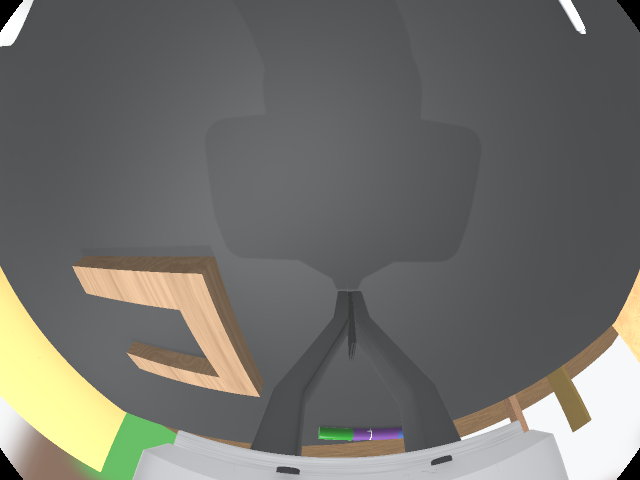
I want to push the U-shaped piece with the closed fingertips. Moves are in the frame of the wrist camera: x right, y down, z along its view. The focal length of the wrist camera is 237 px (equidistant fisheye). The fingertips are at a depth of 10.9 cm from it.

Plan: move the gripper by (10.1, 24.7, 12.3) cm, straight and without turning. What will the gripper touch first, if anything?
The marker

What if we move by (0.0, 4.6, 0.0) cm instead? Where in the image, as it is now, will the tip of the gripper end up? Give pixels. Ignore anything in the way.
(345, 382)

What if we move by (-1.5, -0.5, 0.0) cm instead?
(316, 291)

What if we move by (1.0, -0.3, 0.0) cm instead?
(370, 295)
